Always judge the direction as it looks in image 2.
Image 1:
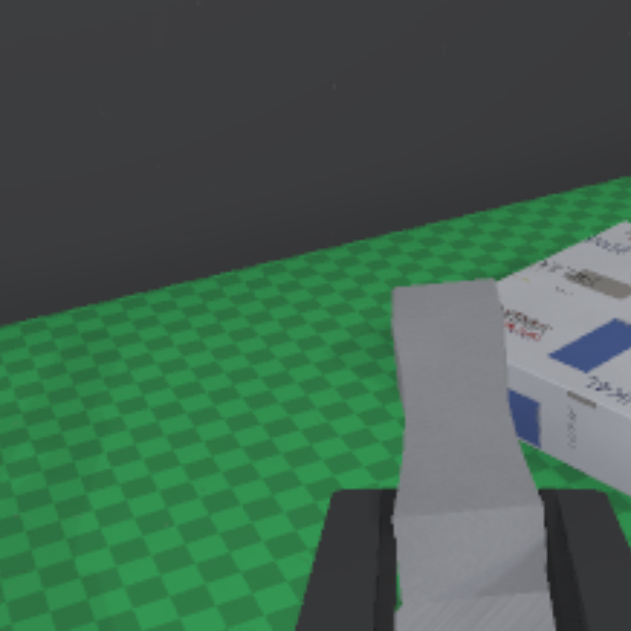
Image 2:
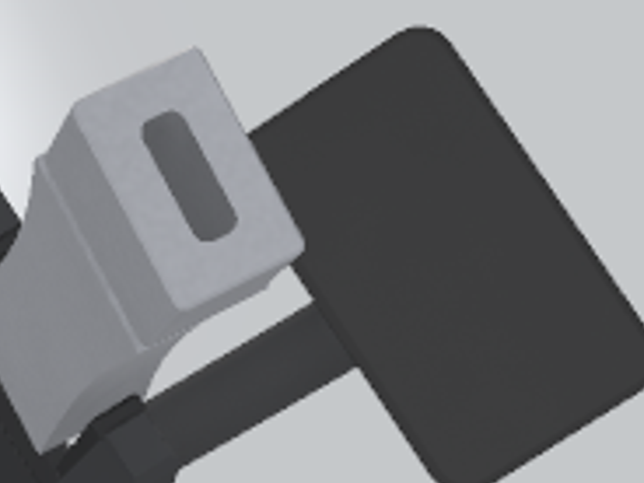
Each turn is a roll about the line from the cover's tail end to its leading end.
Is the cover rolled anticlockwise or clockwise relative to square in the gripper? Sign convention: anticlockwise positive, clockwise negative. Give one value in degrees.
-5
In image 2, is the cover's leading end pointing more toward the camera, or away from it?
toward
